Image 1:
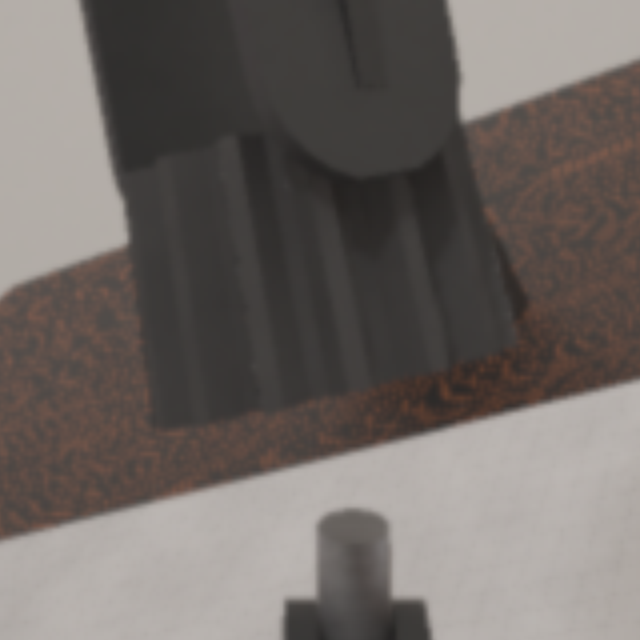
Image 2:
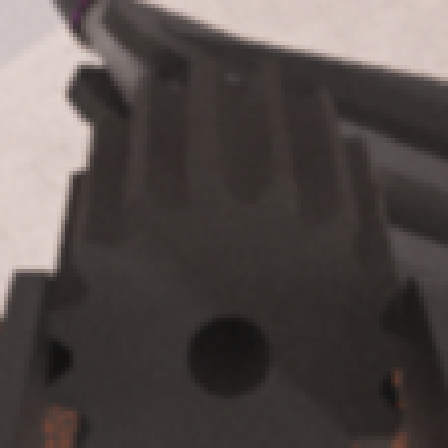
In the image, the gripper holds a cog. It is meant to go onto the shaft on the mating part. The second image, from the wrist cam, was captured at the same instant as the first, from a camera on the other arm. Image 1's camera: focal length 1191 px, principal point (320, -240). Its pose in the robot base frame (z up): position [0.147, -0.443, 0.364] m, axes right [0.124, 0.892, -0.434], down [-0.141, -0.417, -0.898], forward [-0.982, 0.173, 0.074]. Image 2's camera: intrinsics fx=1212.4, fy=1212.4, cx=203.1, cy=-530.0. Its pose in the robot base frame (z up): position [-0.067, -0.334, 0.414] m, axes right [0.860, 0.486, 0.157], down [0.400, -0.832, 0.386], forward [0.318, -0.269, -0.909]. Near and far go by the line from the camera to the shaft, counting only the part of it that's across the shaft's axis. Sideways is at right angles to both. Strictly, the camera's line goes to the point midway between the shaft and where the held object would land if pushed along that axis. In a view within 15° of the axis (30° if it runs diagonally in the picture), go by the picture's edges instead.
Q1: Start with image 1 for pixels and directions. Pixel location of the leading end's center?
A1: (337, 385)
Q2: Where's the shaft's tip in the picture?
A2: (353, 526)
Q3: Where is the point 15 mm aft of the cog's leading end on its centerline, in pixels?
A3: (308, 231)
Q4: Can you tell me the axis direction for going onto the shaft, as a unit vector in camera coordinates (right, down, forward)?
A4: [0.00, 0.99, -0.14]
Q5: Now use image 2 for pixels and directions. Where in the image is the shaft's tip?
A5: (184, 137)
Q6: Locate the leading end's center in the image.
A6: (223, 209)
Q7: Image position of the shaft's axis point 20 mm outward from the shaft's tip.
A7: (242, 222)
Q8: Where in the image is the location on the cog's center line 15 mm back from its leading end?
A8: (226, 295)
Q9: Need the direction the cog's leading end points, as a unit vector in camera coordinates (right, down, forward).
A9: [-0.01, -0.02, 1.00]
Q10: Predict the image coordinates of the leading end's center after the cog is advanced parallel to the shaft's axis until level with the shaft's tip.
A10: (184, 151)
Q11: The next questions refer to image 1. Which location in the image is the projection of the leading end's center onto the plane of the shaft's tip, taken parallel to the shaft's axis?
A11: (337, 530)
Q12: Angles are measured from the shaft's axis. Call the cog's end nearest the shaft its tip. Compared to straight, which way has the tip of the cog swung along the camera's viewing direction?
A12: Toward the camera
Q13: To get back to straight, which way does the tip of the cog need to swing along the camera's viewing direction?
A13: Away from the camera
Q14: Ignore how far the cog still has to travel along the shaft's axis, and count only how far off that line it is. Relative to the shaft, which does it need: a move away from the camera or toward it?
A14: away
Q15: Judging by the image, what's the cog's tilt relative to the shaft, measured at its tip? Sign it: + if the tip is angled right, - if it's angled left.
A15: 12°
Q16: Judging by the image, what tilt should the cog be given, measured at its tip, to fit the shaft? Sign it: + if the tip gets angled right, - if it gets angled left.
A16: -12°
